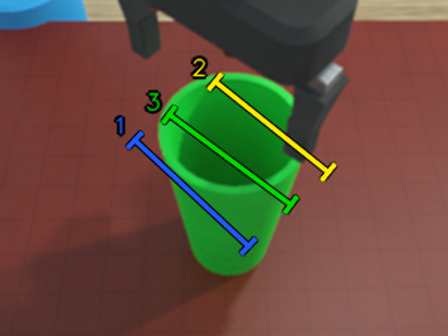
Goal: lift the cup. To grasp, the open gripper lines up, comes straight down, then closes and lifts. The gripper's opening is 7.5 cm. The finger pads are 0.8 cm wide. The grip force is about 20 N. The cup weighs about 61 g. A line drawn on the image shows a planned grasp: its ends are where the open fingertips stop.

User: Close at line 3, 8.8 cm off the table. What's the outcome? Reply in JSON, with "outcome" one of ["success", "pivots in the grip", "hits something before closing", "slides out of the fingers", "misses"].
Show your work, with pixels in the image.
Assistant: Open fingertips: [169, 114] and [290, 204]
Way in: clear.
The fingers overlap it by 2.2 cm from their tips.
Width at the pads: 6.3 cm
Once gripped, the pads press on it about 5° from head-on.
Weight: about 61 g
Center of mass: [231, 193], 0.3 cm horizontally from the middle of where it's gripped
The pads can hold that.
Answer: {"outcome": "success"}
